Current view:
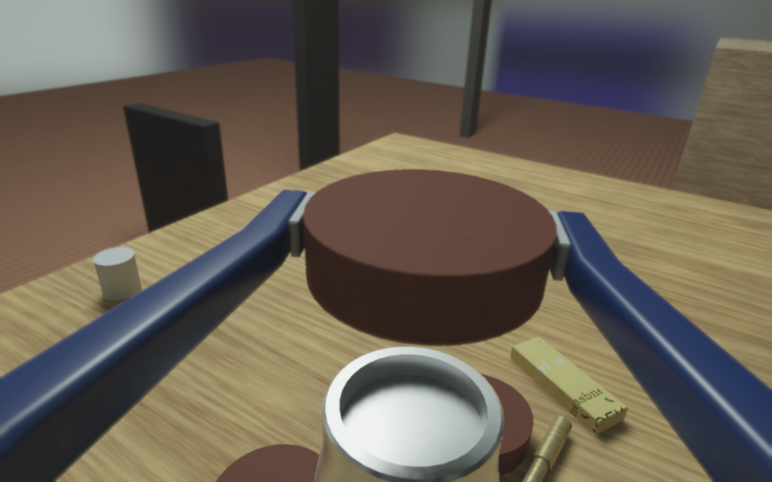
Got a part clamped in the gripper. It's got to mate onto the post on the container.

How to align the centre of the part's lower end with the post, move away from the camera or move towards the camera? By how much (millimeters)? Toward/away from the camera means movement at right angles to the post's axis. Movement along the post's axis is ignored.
Towards, 0.2 mm

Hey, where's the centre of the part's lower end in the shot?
(423, 271)

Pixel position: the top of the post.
(413, 403)

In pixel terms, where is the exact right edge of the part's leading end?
(542, 281)

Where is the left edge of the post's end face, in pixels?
(327, 393)

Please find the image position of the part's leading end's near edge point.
(417, 346)

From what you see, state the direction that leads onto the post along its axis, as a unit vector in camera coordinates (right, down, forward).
[-0.04, 0.89, 0.46]

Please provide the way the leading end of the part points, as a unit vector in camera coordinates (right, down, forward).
[-0.03, 0.89, 0.46]

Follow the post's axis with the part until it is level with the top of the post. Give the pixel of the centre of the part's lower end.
(413, 402)

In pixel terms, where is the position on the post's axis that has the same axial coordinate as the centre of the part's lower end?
(423, 272)
